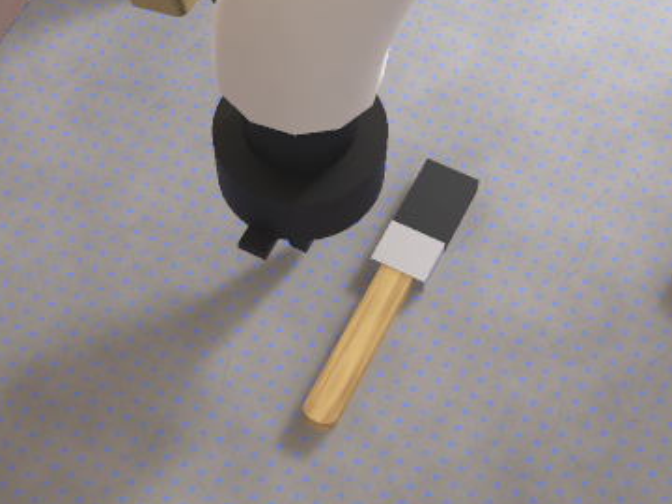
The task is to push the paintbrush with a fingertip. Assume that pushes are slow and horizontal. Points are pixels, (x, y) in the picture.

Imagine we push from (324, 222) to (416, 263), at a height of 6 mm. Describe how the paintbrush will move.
It slides, and turns clockwise by about 15° (seen from above).

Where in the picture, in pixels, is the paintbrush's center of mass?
(394, 279)

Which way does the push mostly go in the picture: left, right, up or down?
right
